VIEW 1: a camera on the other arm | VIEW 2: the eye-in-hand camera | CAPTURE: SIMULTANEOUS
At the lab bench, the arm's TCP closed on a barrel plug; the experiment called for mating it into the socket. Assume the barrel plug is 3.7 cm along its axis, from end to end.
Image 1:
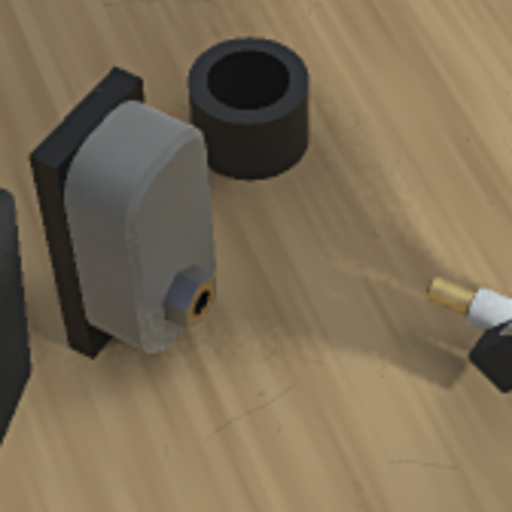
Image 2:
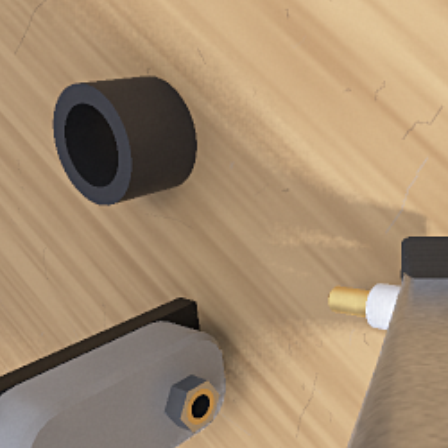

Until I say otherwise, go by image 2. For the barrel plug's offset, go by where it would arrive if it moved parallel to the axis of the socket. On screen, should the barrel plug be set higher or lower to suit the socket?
lower
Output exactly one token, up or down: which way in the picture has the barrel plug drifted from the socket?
up
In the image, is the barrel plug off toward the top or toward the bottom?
Top
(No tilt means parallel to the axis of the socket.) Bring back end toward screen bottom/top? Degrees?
Toward screen bottom, 3°
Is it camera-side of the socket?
Yes.
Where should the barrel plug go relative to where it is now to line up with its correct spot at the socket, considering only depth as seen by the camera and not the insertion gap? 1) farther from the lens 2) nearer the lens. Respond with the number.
1
